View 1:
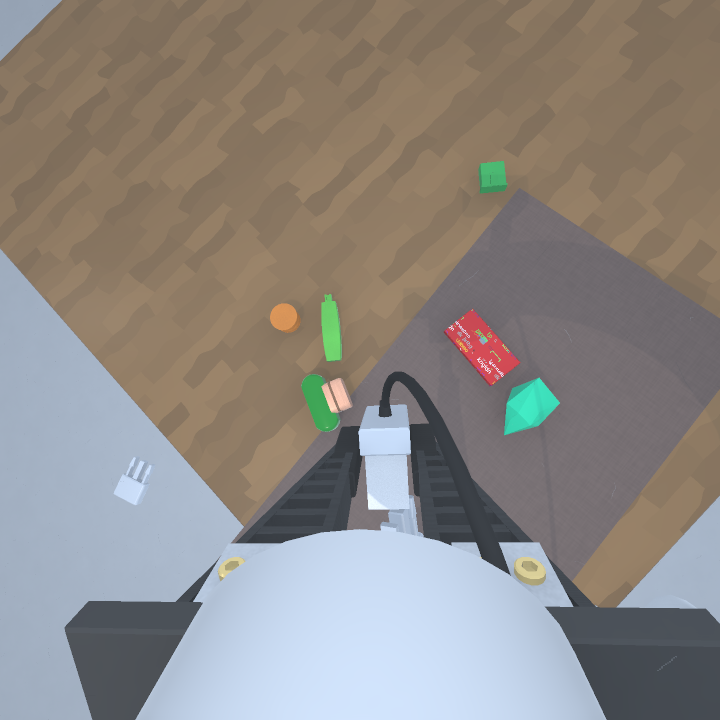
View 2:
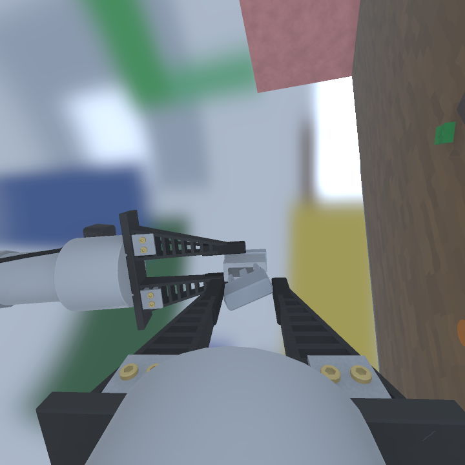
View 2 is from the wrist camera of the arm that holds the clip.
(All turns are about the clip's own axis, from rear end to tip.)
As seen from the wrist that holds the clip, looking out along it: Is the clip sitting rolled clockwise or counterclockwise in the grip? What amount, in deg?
21 deg counterclockwise
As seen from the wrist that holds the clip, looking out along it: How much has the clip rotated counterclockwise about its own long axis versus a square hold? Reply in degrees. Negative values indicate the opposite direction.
21
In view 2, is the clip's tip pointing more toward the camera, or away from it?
Away
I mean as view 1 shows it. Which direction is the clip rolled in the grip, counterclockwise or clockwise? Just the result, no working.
Clockwise
